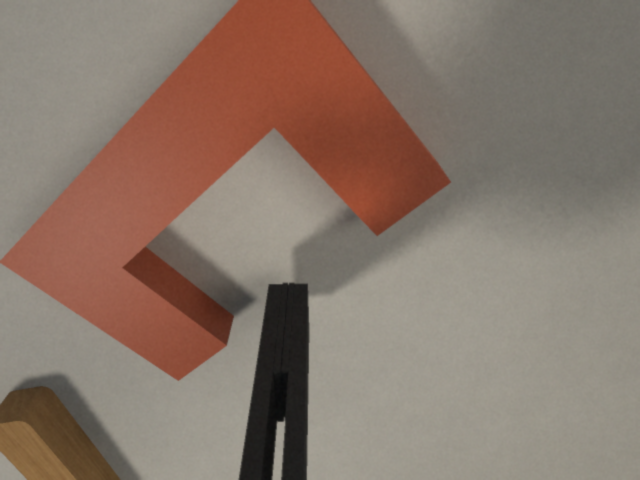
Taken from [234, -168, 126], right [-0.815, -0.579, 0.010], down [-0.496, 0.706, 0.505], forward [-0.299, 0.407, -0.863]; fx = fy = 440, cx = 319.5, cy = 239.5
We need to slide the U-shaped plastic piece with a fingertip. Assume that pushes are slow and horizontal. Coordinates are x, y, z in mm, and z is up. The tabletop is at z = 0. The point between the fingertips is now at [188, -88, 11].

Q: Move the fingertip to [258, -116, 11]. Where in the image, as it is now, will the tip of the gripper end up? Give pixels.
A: [126, 112]

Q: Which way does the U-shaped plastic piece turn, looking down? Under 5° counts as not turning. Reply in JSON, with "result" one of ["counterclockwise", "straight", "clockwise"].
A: {"result": "straight"}
